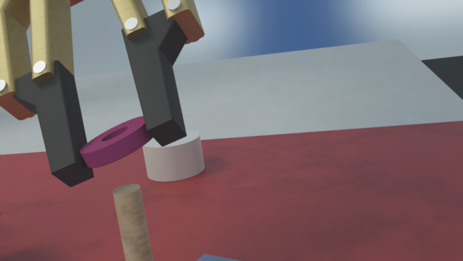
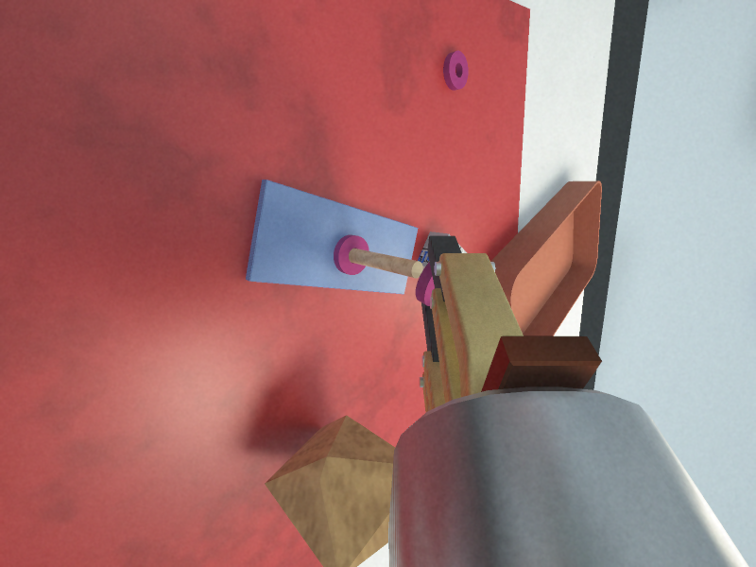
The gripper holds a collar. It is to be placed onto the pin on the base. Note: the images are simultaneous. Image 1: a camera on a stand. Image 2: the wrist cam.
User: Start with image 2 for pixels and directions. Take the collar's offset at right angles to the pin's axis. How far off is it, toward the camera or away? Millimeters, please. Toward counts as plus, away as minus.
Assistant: +3.6 mm
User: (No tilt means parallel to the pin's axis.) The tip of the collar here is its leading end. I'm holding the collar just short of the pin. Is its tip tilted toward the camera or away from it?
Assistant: Toward the camera.
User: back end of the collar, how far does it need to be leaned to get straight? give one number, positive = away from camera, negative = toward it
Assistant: -11°
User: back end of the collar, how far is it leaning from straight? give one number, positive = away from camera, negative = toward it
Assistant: +11°
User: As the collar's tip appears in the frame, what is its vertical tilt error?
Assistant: Tip tilted up
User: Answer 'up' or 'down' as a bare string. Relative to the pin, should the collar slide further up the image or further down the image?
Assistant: up
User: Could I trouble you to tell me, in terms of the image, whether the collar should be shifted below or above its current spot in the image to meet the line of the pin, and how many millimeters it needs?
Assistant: Above, 2.5 mm
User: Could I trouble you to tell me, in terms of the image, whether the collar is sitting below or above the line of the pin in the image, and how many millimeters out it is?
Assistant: Below, 2.5 mm
